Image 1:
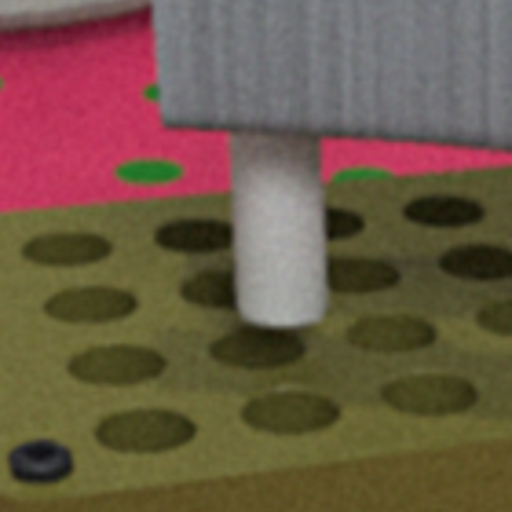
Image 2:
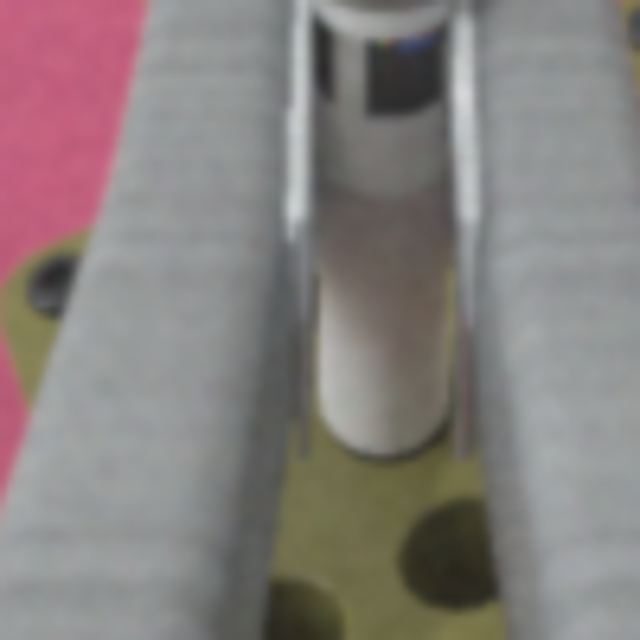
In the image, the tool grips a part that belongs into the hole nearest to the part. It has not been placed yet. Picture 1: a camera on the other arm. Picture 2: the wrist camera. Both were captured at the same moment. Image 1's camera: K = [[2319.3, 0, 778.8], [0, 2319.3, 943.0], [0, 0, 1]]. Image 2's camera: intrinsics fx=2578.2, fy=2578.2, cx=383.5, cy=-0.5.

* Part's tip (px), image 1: (282, 315)
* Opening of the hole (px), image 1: (256, 346)
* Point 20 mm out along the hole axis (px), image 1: (240, 146)
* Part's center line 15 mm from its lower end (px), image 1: (275, 155)
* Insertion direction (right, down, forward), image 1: [-0.07, 0.76, 0.65]
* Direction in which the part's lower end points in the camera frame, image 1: [-0.06, 0.88, 0.47]
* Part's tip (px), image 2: (384, 409)
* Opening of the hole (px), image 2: (396, 407)
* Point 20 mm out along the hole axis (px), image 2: (329, 218)
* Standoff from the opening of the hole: 3.4 mm
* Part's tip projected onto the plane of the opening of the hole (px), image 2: (394, 439)
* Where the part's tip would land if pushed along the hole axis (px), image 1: (285, 348)

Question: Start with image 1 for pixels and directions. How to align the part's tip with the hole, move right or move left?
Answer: Left

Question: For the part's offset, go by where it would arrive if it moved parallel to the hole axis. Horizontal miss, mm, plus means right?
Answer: 2.7 mm

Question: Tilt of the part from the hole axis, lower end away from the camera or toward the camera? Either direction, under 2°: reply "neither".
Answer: Toward

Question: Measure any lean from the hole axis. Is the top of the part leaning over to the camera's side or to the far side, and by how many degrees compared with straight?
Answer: To the far side, 12 degrees.

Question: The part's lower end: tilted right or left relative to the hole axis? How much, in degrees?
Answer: Left, 2°
